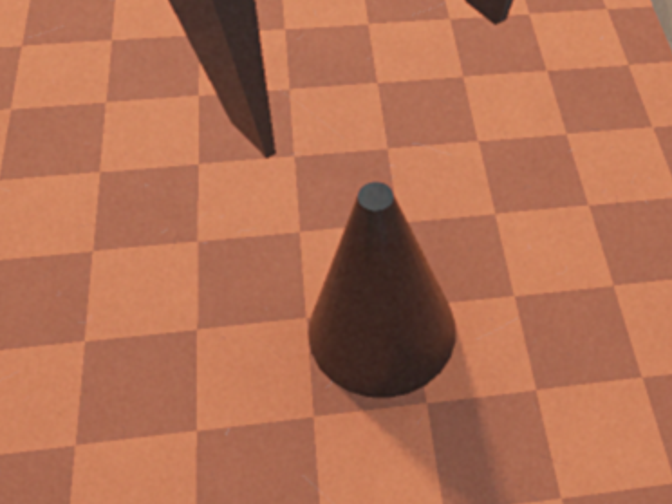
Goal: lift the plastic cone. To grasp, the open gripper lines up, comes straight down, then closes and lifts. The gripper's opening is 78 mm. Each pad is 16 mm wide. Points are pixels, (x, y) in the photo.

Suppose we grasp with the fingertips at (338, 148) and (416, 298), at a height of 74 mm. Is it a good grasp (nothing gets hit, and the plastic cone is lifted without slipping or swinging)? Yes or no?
Yes
